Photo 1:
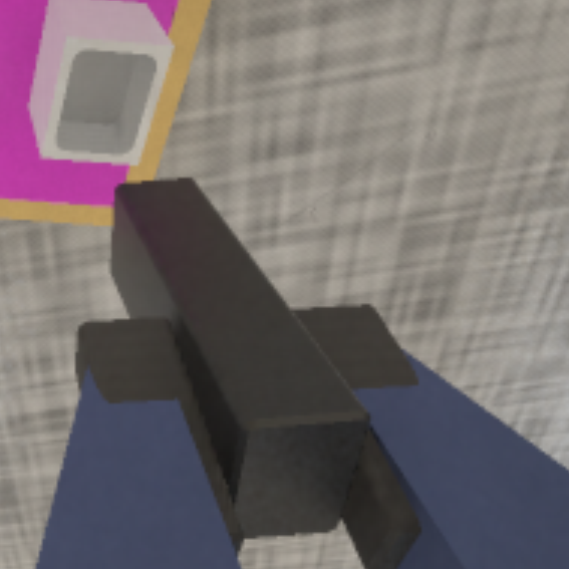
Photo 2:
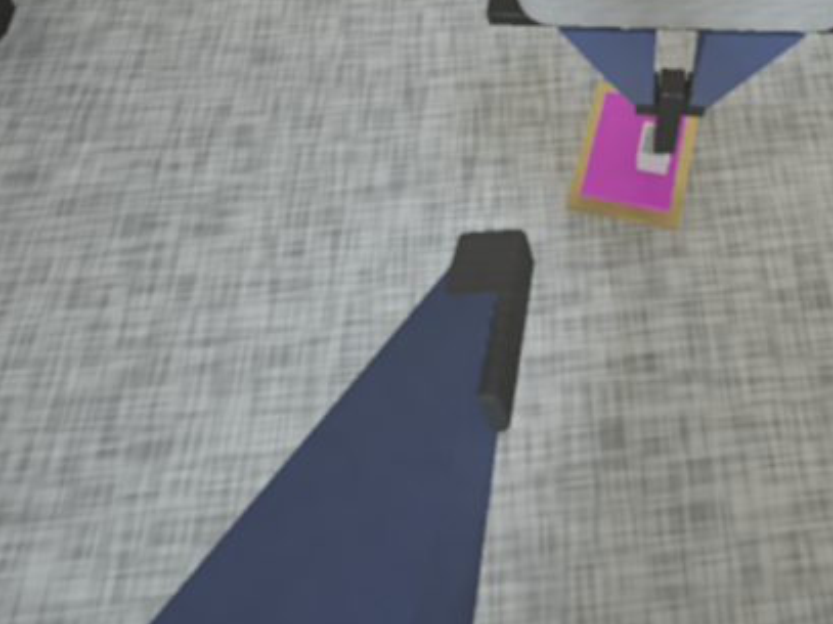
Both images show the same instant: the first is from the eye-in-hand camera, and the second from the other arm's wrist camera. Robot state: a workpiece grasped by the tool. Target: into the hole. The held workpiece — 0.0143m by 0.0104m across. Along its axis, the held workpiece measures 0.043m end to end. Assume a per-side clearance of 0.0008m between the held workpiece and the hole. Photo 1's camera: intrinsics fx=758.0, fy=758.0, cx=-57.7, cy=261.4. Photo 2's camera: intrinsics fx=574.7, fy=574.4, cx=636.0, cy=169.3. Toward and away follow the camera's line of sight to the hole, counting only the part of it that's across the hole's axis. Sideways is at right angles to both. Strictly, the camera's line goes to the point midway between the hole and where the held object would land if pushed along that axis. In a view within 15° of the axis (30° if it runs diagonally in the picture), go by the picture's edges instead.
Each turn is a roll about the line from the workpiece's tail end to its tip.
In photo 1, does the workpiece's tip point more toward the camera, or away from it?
away
